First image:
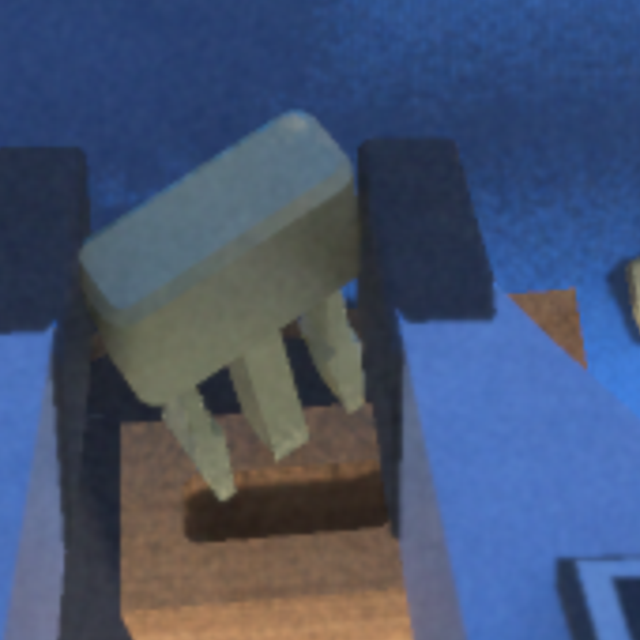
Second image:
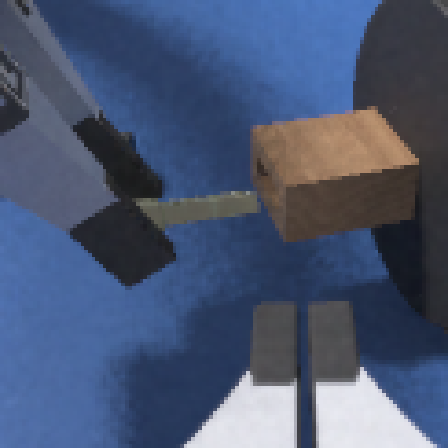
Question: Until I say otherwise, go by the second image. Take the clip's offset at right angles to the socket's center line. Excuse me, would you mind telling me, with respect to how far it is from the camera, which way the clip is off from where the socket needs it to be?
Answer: Too far from the camera
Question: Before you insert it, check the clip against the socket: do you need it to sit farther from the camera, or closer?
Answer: Closer
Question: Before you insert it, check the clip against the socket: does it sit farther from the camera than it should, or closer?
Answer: Farther
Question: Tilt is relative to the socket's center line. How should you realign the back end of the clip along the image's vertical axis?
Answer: Tilt it down
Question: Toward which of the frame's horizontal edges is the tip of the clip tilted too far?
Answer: Toward the bottom edge
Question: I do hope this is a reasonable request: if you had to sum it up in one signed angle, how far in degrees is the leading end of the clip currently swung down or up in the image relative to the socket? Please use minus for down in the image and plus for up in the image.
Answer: -2°
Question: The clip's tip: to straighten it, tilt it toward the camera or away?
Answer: Toward, by 2°.
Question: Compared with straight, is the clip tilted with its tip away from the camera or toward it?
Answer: It's tilted with its tip away from the camera.
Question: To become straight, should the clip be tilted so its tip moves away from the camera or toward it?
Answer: It should be tilted so its tip moves toward the camera.
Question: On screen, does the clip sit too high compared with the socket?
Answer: No
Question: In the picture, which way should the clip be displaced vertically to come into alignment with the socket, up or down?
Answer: Up
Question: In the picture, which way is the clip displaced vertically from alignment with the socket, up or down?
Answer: Down
